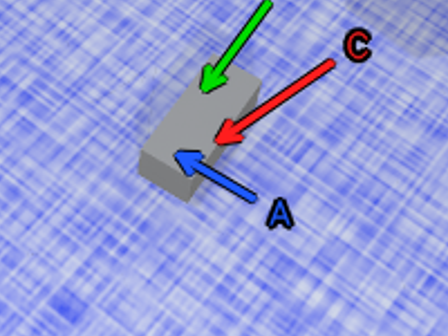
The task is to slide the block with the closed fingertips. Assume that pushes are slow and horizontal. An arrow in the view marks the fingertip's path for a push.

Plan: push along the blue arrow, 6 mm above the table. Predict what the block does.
It slides, and turns clockwise by about 25° (seen from above).
